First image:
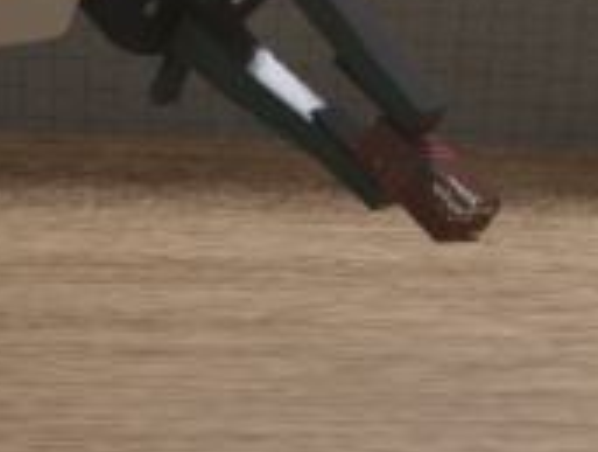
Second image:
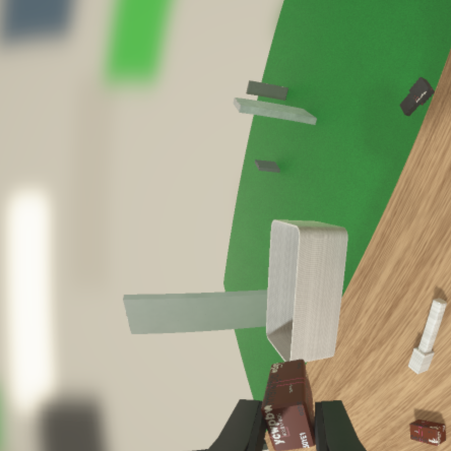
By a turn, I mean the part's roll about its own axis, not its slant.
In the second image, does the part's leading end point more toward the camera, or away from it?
Away

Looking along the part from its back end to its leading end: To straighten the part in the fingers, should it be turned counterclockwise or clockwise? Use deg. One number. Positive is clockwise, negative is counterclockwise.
11.9

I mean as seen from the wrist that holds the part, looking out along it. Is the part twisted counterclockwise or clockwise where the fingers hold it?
Counterclockwise
